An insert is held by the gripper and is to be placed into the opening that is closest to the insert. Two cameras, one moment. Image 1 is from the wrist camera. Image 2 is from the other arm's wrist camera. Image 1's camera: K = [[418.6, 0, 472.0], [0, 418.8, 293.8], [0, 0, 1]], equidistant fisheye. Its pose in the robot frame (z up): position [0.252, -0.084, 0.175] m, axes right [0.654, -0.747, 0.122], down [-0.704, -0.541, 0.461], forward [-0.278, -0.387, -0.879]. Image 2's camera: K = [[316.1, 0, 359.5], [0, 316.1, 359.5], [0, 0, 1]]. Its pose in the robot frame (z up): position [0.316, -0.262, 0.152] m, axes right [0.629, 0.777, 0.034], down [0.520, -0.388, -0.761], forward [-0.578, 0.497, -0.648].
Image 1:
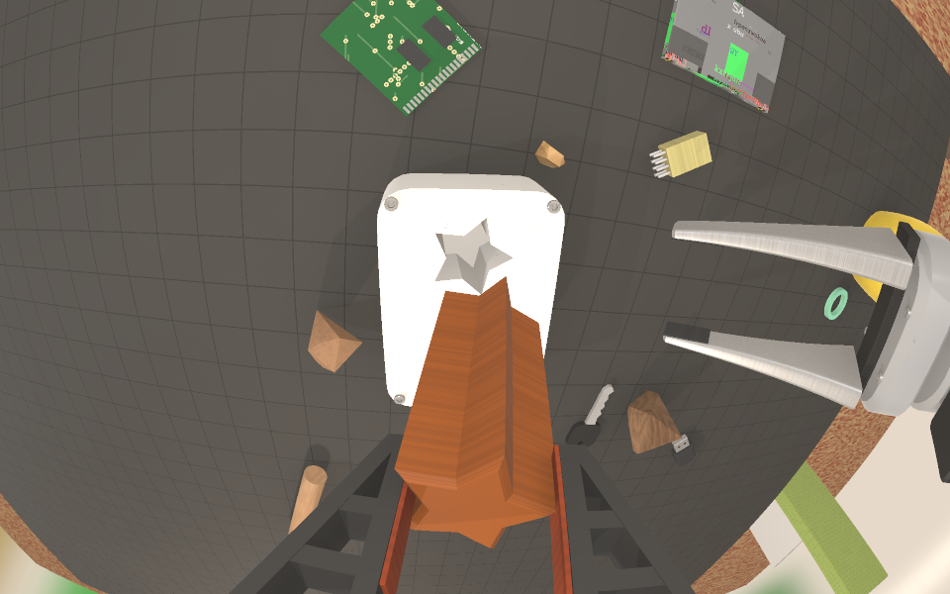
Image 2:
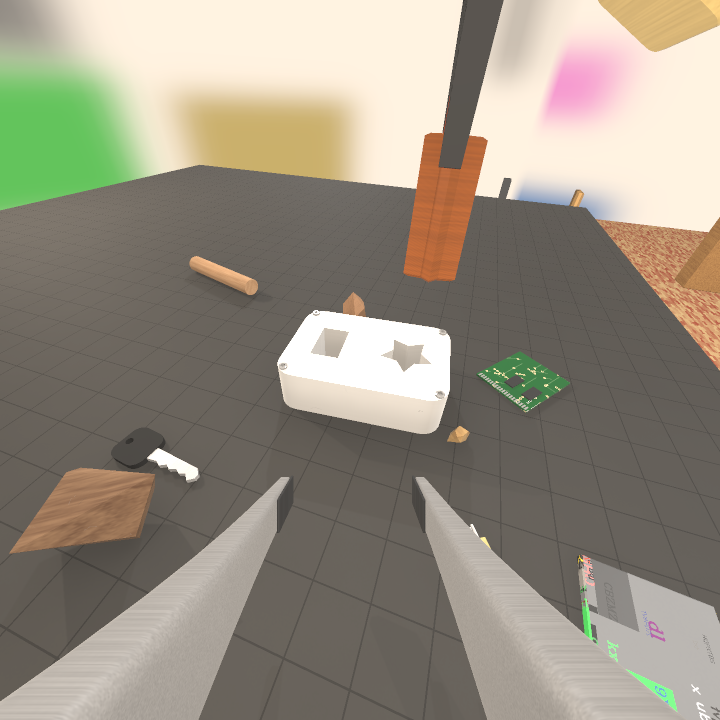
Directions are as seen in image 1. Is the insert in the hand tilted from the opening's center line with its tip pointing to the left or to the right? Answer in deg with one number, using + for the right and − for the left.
10
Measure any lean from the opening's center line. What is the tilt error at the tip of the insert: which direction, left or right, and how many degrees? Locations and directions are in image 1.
Right, 10°
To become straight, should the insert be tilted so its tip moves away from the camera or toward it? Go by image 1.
It should be tilted so its tip moves toward the camera.
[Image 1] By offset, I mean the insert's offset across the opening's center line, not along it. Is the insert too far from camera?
No
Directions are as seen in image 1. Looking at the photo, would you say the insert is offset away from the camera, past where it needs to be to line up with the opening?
No
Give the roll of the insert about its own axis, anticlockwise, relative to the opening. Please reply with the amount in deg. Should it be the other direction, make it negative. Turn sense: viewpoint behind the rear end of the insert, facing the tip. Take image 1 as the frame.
2
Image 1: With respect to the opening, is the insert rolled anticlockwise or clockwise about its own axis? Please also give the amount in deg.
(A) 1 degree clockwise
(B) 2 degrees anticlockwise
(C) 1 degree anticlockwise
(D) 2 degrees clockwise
B
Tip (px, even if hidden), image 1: [487, 318]
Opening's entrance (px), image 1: [470, 257]
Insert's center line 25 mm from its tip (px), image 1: [482, 373]
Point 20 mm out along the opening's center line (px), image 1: [477, 280]
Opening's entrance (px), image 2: [406, 354]
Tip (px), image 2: [428, 276]
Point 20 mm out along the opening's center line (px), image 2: [411, 328]
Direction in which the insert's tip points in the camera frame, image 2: [-0.09, 0.87, 0.49]
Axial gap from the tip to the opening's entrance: 53 mm
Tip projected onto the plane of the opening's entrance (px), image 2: [413, 353]
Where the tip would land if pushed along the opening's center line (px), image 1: [466, 247]
